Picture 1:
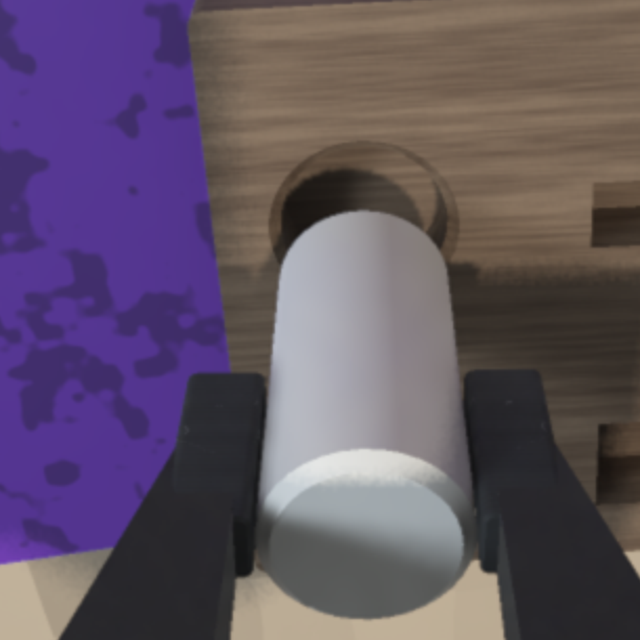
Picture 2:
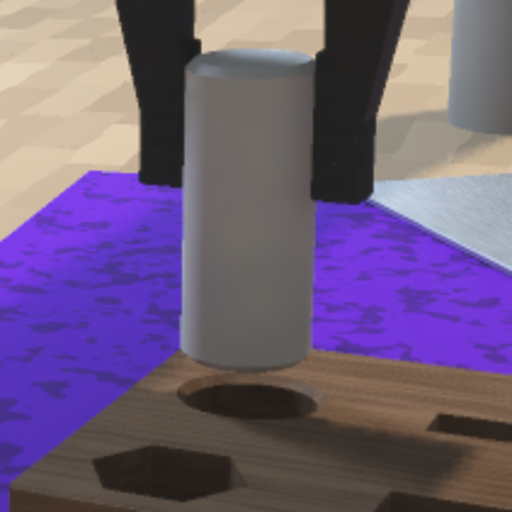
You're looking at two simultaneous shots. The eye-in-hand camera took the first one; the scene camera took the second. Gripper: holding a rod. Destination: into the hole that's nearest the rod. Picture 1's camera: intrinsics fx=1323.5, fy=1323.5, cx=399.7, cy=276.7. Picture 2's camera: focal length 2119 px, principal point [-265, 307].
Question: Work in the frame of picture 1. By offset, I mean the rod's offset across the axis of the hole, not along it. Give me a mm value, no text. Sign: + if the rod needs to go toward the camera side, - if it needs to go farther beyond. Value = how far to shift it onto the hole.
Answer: 4.4
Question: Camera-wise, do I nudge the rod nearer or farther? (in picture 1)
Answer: nearer
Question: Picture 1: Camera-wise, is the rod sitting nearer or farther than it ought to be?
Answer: farther
